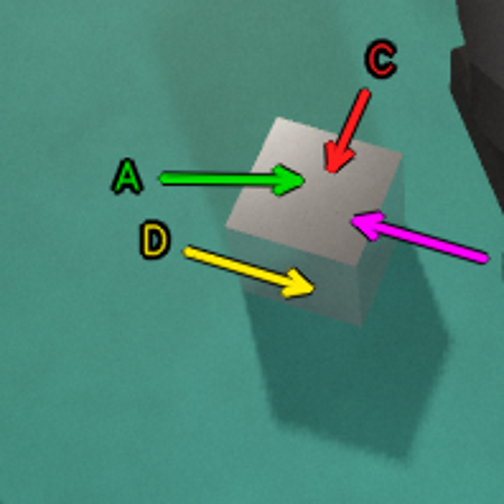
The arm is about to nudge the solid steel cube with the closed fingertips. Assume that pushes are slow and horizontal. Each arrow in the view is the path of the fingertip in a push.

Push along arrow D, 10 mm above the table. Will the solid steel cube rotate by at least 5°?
Yes
